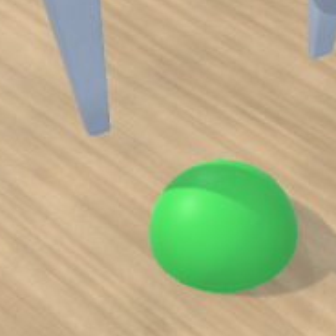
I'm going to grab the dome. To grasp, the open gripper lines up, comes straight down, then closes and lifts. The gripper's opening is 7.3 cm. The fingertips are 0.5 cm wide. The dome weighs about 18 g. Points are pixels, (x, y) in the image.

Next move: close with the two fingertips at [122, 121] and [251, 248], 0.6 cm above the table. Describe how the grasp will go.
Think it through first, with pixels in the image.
Way in: a finger hits the dome at [253, 222].
Answer: A finger hits the dome on the way in.
